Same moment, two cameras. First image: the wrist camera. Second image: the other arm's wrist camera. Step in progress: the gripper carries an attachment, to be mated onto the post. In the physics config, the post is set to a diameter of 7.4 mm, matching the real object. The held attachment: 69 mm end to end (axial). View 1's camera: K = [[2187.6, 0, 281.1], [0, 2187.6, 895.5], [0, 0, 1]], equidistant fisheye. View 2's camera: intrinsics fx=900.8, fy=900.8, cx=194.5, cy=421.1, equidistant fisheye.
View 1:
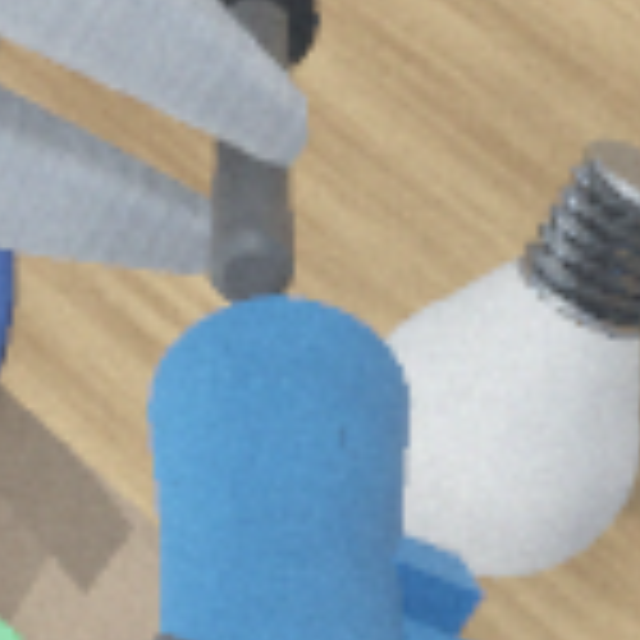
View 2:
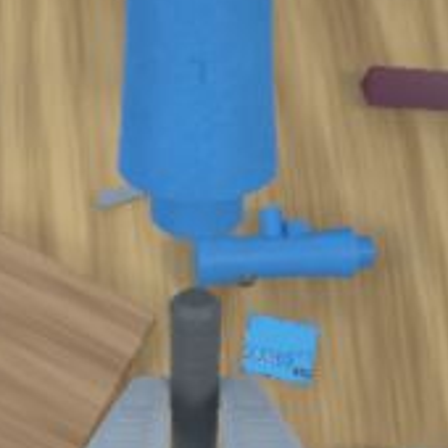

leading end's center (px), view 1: [279, 360]
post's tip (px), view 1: [250, 276]
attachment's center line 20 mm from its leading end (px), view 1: [280, 495]
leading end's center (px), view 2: [197, 215]
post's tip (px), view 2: [195, 297]
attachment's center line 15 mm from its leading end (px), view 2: [198, 114]
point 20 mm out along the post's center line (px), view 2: [196, 170]
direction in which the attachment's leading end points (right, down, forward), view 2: [-0.01, 0.72, 0.70]
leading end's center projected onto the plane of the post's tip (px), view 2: [196, 285]
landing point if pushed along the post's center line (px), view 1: [278, 293]

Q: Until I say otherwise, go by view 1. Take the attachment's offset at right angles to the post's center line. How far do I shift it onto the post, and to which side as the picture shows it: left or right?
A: 2.4 mm to the left

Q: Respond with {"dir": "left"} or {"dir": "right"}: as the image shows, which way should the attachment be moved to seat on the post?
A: {"dir": "left"}

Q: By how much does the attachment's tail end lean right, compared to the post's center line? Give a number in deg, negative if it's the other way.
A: 0

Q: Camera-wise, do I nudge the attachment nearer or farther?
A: nearer

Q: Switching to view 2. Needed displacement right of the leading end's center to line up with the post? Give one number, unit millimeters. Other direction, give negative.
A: -0.1
